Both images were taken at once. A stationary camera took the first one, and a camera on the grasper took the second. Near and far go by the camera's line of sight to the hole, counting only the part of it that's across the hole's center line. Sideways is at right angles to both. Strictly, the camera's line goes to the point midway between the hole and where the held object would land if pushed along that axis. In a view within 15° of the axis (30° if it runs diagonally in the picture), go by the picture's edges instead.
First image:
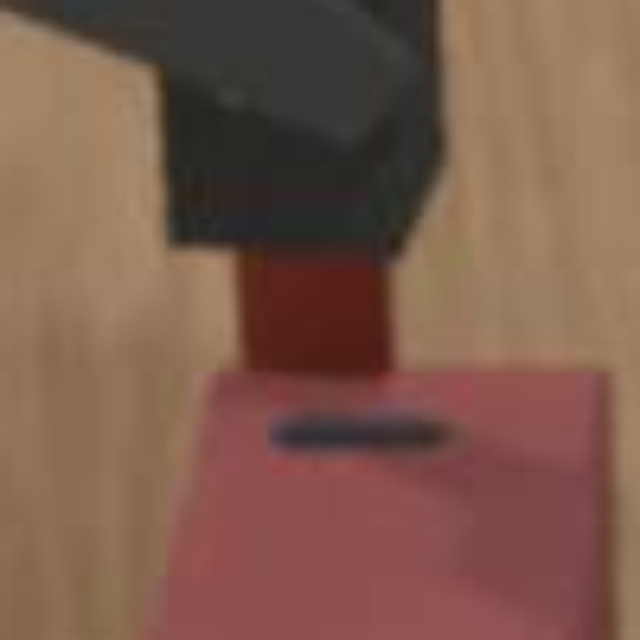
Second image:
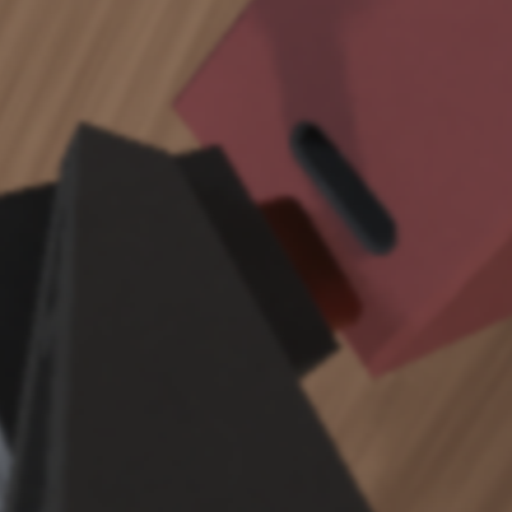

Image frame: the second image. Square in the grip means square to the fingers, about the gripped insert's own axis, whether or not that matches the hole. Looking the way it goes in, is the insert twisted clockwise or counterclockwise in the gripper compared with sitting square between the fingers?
It's twisted clockwise in the gripper.
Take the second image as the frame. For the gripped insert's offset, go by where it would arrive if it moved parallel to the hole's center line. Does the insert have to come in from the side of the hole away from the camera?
Yes
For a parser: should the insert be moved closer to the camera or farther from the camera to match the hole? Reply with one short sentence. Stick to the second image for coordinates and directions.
It should be moved closer to the camera.
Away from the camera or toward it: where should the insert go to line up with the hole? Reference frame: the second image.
Toward it
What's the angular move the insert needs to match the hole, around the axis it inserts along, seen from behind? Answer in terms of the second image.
7 degrees counterclockwise
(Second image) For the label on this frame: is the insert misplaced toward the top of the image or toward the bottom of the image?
Bottom
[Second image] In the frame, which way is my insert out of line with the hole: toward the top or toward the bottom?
bottom
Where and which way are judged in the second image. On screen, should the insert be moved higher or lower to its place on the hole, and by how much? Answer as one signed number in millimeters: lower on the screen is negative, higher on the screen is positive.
+4.8 mm
